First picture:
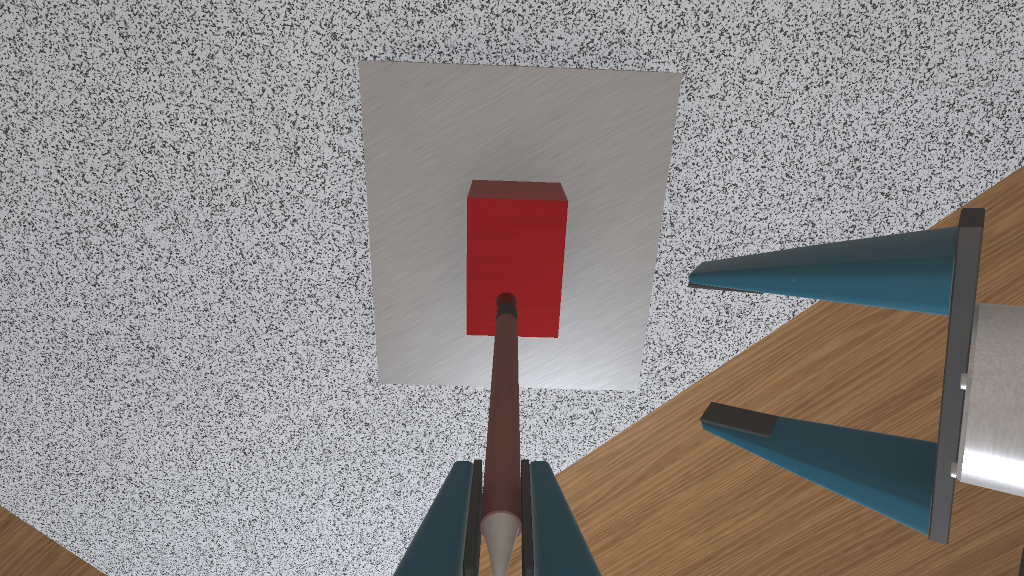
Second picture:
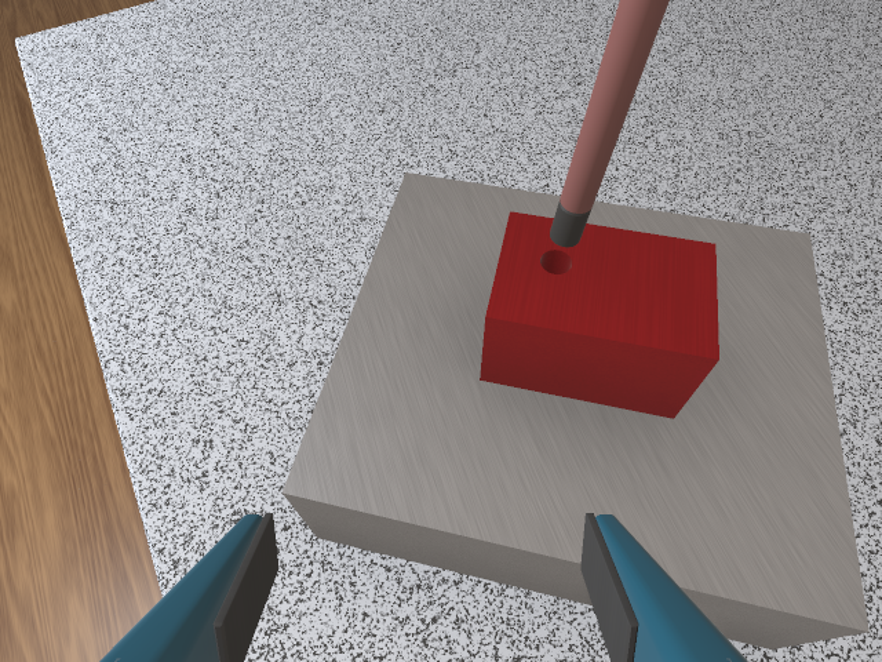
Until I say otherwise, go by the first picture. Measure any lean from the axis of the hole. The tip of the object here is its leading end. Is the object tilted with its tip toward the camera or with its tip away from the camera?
It's tilted 4° with its tip away from the camera.

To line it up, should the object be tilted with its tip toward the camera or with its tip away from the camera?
Tilt it 4° with its tip toward the camera.

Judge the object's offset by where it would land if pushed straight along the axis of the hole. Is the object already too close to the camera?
Yes

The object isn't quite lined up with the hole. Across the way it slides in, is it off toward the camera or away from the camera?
toward
